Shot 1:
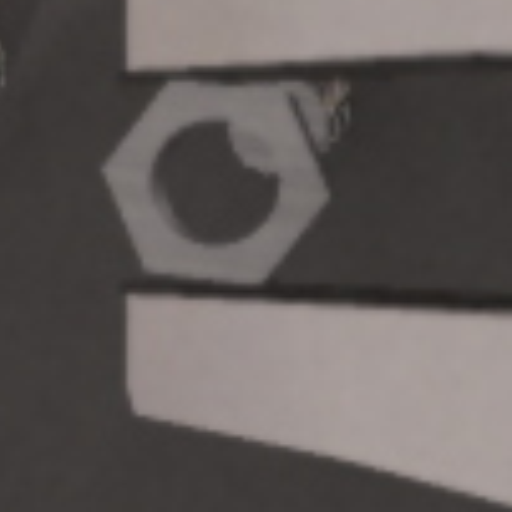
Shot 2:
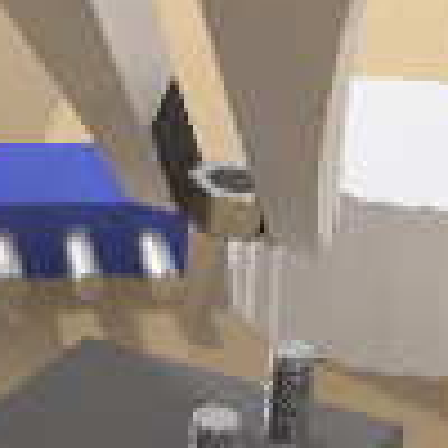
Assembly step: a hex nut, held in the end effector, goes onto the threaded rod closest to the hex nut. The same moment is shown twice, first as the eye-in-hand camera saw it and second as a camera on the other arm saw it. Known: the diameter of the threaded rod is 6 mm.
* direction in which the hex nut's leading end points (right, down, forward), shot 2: [-0.18, 0.84, 0.51]
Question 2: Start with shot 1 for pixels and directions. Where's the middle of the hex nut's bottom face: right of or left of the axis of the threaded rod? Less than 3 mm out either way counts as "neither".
neither
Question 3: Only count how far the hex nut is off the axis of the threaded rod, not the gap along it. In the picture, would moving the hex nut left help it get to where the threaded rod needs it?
Yes
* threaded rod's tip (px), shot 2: (216, 416)
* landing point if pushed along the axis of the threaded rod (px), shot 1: (290, 127)
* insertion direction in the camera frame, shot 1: [0.38, -0.13, 0.92]
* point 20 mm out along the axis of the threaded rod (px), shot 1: (226, 167)
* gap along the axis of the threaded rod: 25 mm
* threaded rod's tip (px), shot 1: (276, 125)
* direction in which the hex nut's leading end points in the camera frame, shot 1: [0.36, 0.00, 0.93]
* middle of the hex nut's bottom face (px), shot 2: (227, 220)
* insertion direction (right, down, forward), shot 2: [-0.07, 0.89, 0.46]
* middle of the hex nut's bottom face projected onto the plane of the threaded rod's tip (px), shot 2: (213, 419)
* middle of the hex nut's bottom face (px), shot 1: (227, 182)
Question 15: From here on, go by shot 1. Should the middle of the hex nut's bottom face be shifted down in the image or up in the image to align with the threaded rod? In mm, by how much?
0 mm
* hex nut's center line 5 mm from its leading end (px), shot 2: (235, 181)
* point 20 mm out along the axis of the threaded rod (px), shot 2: (227, 261)
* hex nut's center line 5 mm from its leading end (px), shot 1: (214, 182)
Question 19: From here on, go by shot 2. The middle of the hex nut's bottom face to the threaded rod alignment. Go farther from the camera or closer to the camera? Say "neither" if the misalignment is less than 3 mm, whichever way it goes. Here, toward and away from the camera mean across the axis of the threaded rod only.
neither
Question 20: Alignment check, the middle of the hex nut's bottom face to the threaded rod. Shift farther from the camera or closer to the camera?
farther
